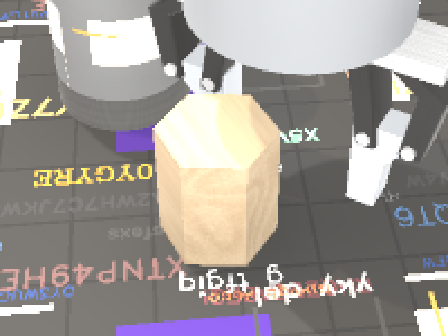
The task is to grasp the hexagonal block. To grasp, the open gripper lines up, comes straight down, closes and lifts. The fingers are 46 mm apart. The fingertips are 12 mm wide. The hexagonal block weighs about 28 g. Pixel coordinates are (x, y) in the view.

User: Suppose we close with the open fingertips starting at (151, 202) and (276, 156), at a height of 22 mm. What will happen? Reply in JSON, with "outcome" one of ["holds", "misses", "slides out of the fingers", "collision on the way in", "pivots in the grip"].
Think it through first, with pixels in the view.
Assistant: Way in: clear.
The fingers overlap it by 23 mm from their tips.
Width at the pads: 34 mm
Once gripped, the pads press on it head-on.
Weight: about 28 g
Center of mass: (217, 179), 1 mm horizontally from the middle of where it's gripped
The pads can hold that.
Answer: {"outcome": "holds"}
